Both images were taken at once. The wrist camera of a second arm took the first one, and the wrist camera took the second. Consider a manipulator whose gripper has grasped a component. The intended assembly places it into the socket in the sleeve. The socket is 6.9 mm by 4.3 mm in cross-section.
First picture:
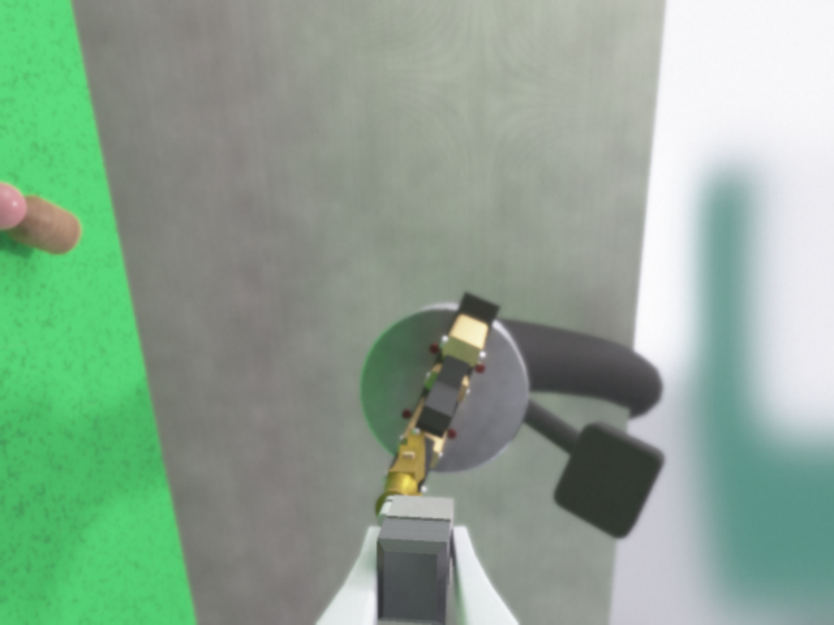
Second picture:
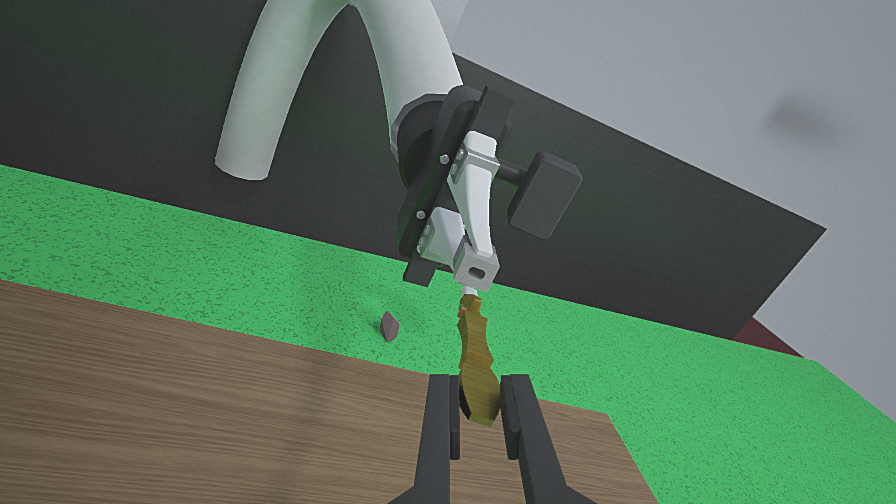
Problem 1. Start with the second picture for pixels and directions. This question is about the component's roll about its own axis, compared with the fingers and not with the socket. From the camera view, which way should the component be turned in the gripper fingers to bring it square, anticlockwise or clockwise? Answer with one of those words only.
anticlockwise

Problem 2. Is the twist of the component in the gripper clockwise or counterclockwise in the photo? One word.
clockwise

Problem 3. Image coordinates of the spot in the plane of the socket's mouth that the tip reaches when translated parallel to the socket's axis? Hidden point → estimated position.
(469, 290)

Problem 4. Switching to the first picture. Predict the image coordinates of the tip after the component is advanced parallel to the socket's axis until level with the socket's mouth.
(385, 528)

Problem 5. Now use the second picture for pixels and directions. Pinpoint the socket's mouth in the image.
(476, 273)

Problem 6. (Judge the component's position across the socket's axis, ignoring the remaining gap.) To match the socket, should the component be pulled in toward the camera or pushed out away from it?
Pulled in

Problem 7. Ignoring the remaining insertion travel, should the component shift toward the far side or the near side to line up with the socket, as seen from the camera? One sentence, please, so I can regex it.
It should shift toward the near side.

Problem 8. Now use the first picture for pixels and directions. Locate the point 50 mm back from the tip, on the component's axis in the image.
(412, 460)

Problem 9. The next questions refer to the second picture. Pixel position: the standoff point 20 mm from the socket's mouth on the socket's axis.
(479, 296)

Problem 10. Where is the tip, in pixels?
(469, 291)

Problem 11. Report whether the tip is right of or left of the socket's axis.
left

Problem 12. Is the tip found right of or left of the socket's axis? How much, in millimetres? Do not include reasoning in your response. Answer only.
left, 4 mm

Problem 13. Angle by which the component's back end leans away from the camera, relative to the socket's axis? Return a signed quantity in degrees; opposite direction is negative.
0

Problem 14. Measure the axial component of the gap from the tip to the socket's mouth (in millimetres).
1 mm

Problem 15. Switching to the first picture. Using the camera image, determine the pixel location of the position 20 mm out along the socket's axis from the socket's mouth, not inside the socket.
(431, 499)

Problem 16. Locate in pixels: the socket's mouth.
(423, 531)

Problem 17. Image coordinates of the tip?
(385, 527)

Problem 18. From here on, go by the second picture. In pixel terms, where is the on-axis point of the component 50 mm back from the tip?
(476, 365)

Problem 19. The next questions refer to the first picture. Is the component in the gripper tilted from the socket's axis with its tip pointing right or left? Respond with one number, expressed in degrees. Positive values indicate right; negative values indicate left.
0
